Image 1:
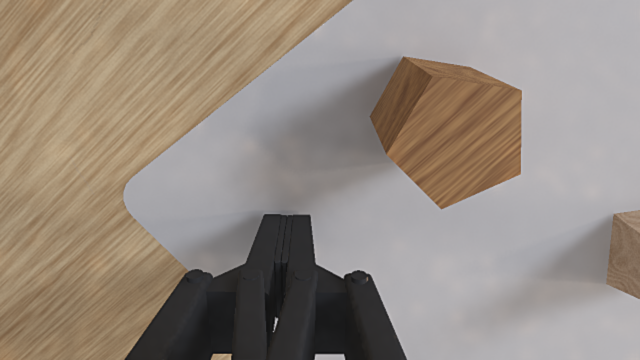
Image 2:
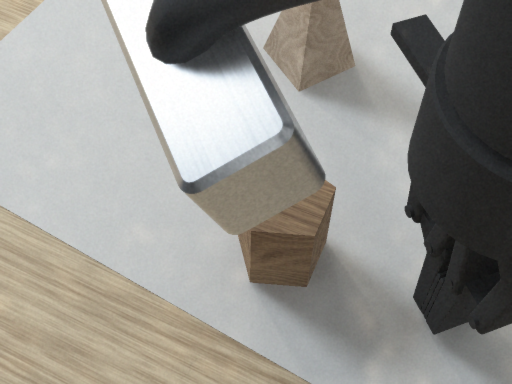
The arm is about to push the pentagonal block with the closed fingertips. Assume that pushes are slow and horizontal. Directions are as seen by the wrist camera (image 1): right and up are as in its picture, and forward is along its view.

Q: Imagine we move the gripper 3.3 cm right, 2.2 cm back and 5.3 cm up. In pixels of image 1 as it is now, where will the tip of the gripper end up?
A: (385, 82)

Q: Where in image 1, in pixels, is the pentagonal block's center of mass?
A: (440, 123)

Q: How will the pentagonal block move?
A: It slides, and turns clockwise by about 45° (seen from above).
